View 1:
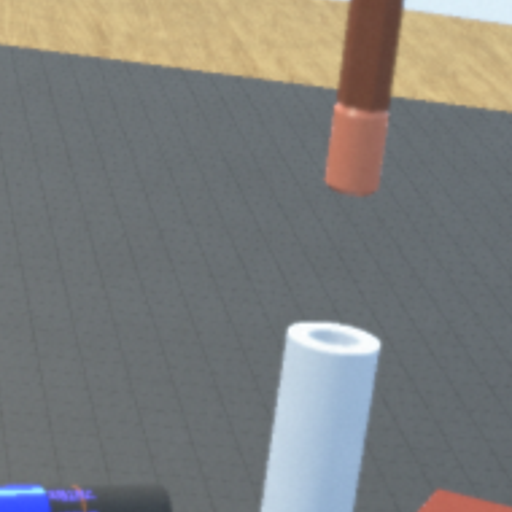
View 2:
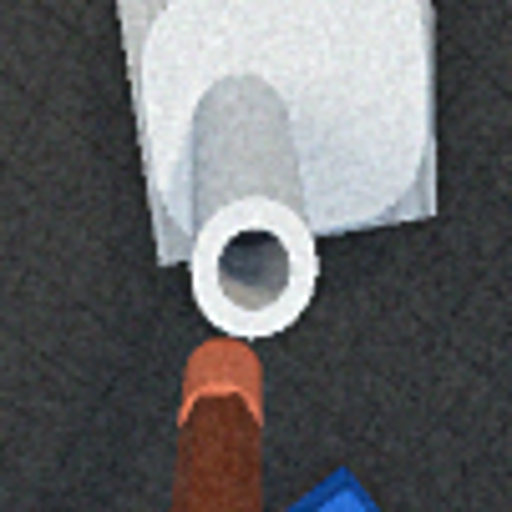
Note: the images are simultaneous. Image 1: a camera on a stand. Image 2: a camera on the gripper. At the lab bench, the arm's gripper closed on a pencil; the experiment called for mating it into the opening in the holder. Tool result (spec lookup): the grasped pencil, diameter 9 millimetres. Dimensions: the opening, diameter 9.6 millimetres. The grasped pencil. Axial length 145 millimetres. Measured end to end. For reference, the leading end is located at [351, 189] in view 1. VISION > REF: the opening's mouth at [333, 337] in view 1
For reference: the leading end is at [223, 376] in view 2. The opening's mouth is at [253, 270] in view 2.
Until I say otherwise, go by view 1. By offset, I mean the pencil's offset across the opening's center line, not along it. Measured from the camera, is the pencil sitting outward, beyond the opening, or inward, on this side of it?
Inward
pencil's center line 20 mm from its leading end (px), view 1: [367, 73]
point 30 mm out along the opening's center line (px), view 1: [359, 170]
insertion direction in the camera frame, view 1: [-0.19, 0.91, 0.36]
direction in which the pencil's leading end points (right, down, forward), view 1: [-0.17, 0.90, 0.40]
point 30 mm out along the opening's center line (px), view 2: [262, 359]
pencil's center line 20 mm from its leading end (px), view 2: [219, 452]
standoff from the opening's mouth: 27.7 mm
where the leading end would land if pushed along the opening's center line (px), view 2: [219, 293]
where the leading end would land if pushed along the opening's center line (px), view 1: [327, 345]
